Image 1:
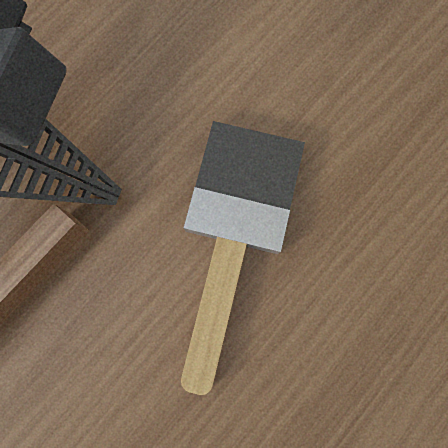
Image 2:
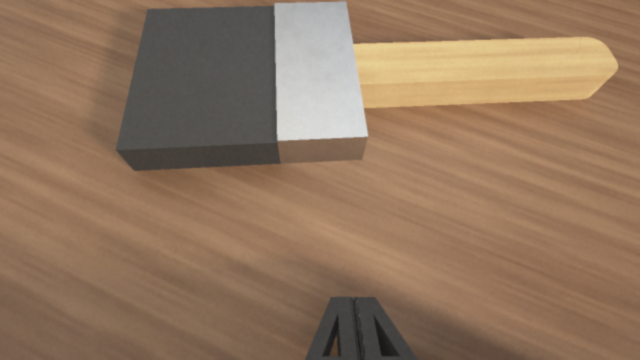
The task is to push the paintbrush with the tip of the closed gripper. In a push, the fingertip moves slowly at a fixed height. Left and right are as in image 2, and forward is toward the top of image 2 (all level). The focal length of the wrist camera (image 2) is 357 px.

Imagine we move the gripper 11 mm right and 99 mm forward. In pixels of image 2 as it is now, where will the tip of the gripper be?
[372, 24]

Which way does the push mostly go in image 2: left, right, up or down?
up

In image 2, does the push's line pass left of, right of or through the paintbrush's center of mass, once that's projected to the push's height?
Right of it

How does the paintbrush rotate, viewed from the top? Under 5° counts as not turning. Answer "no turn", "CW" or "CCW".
CCW
